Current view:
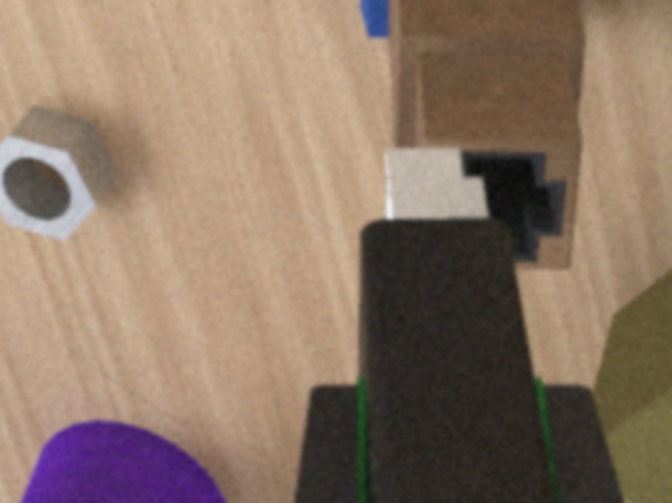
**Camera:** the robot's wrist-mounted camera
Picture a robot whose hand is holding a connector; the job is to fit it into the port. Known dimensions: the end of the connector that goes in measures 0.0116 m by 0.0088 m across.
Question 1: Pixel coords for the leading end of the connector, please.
(421, 198)
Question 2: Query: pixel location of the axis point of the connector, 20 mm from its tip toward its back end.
(436, 340)
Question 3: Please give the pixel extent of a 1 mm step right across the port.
10.2
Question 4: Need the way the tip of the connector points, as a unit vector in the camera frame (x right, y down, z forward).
[-0.03, -0.48, 0.88]
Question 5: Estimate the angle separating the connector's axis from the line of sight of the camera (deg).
36
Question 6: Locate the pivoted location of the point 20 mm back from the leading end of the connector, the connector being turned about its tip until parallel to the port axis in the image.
(429, 342)
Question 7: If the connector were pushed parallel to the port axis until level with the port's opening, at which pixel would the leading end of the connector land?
(418, 152)
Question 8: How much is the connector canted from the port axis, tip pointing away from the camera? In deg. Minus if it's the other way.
1
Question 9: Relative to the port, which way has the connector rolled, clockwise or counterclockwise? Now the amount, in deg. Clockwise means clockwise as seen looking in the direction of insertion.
1° counterclockwise
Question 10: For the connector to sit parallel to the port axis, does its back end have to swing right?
No
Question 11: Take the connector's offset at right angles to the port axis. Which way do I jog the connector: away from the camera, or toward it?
away
